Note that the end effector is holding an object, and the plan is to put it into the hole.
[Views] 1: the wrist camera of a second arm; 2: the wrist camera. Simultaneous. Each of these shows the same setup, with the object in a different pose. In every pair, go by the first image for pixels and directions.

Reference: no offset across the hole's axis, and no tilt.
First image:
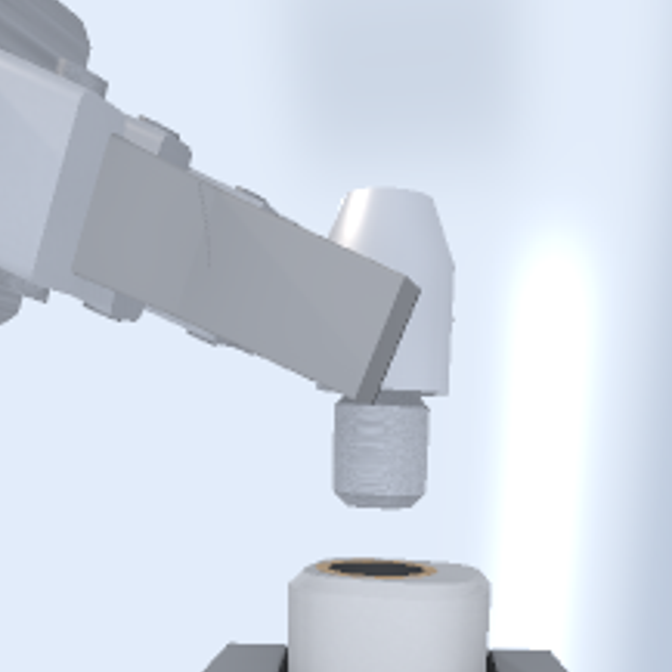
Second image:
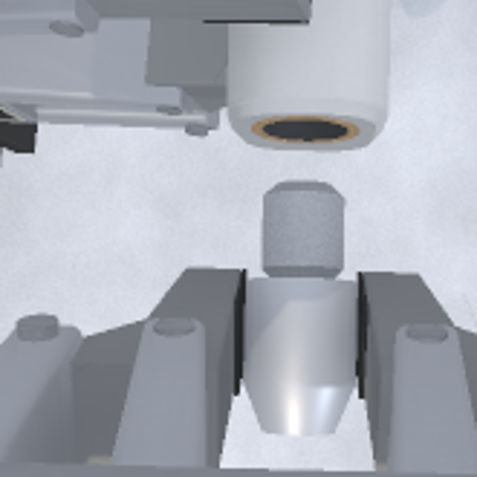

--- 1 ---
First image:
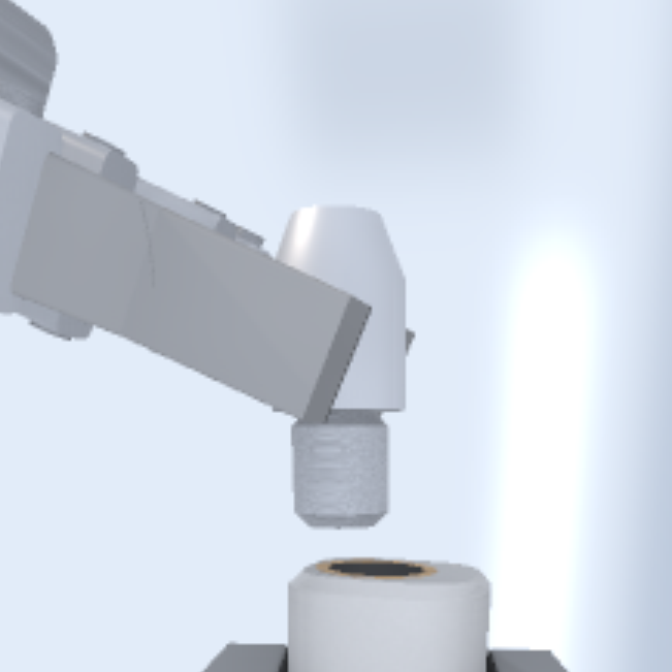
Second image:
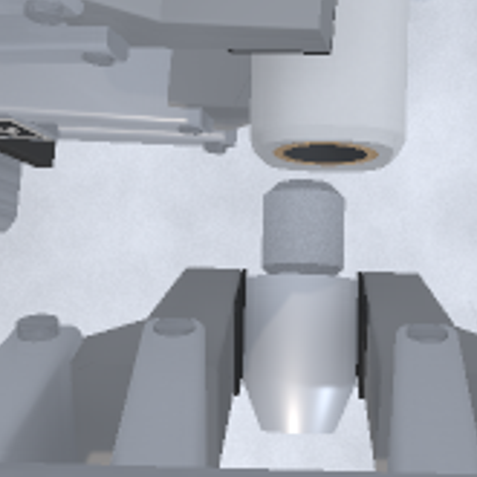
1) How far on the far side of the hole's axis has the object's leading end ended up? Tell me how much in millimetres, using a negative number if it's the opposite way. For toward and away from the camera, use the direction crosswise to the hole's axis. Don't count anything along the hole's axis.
-2.0
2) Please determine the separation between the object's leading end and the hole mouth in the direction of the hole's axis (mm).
5.7 mm
